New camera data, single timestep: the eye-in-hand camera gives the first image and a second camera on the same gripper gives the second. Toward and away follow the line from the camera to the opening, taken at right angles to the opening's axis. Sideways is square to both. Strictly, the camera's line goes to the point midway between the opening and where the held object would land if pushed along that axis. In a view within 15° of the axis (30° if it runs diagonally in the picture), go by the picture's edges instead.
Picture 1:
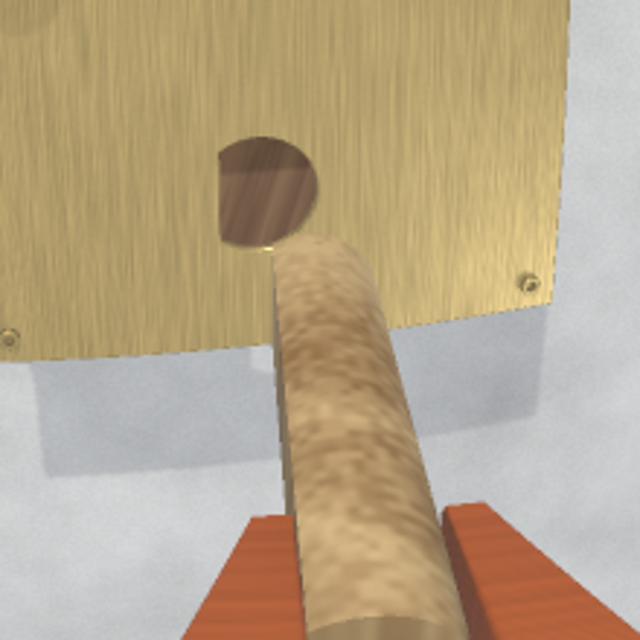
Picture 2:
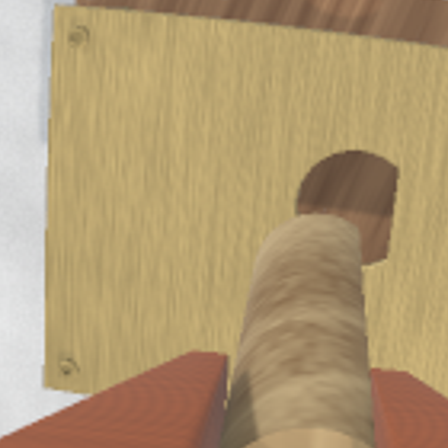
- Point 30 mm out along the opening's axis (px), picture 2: (327, 260)
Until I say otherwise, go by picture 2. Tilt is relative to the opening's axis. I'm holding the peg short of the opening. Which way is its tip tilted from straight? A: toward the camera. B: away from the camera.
B
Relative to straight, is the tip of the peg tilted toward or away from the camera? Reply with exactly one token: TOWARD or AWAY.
AWAY
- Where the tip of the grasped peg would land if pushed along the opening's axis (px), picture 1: (259, 196)
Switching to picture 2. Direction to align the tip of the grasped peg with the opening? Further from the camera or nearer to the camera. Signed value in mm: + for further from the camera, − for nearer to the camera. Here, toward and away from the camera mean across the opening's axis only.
0
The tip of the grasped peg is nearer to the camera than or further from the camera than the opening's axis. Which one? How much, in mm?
0 mm
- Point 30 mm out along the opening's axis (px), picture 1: (295, 267)
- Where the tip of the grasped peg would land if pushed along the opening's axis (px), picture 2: (354, 208)
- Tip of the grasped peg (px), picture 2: (317, 274)
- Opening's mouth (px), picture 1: (258, 195)
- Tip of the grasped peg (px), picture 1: (309, 291)
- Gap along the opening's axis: 38 mm
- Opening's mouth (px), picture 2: (355, 209)
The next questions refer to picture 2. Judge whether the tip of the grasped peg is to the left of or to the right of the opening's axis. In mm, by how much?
0 mm
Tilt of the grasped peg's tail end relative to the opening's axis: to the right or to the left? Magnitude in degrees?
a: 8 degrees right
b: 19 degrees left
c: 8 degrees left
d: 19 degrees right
a
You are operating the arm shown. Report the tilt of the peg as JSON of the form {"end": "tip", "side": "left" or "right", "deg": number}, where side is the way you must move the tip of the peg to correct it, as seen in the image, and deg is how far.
{"end": "tip", "side": "right", "deg": 8}
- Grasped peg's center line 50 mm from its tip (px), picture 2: (312, 409)
